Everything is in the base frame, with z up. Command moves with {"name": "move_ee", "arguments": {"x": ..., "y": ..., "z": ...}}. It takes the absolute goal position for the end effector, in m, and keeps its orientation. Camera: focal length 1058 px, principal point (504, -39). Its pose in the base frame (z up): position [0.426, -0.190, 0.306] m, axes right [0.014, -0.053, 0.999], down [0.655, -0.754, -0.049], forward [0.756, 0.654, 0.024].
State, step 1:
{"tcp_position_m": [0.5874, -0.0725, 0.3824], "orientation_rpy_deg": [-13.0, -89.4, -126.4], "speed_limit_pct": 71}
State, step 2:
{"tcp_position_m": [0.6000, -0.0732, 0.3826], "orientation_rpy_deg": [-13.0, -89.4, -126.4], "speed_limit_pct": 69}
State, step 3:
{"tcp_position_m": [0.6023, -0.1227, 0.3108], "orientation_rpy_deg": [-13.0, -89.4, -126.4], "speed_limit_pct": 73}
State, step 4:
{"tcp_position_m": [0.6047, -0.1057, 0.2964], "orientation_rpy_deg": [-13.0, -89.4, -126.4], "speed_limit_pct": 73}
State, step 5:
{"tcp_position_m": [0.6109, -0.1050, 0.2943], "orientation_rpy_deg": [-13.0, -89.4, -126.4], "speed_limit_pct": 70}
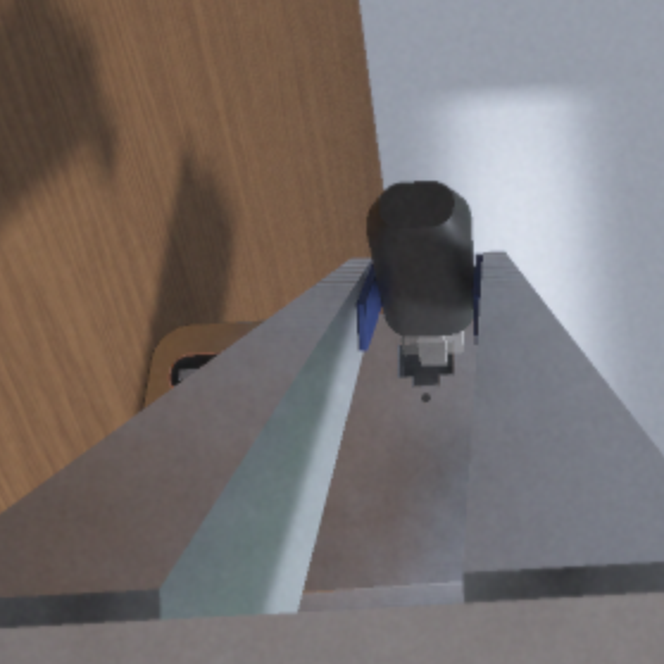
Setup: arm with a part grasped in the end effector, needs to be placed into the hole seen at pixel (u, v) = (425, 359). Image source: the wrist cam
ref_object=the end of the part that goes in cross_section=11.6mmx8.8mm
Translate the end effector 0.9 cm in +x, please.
{"name": "move_ee", "arguments": {"x": 0.6199, "y": -0.1050, "z": 0.2943}}
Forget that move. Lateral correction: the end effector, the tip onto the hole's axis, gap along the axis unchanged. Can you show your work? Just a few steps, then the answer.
Now at [0.6109, -0.1050, 0.2943]
Move by [0.0000, 0.0102, -0.0043]
x: 0.6109 + 0.0000 = 0.6109
y: -0.1050 + 0.0102 = -0.0948
z: 0.2943 - 0.0043 = 0.2900
Answer: {"name": "move_ee", "arguments": {"x": 0.6109, "y": -0.0948, "z": 0.2900}}
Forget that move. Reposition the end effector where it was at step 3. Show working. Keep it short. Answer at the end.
Now at [0.6109, -0.1050, 0.2943]
Move by [-0.0086, -0.0177, 0.0165]
x: 0.6109 - 0.0086 = 0.6023
y: -0.1050 - 0.0177 = -0.1227
z: 0.2943 + 0.0165 = 0.3108
Answer: {"name": "move_ee", "arguments": {"x": 0.6023, "y": -0.1227, "z": 0.3108}}
